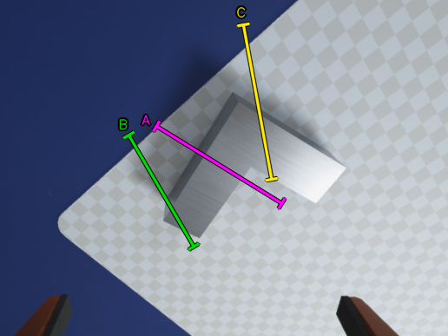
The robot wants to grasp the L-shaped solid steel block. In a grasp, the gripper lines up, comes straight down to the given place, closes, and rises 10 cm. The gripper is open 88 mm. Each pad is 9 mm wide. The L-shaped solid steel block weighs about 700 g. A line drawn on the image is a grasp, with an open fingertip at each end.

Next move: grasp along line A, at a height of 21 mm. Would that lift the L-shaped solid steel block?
Yes.
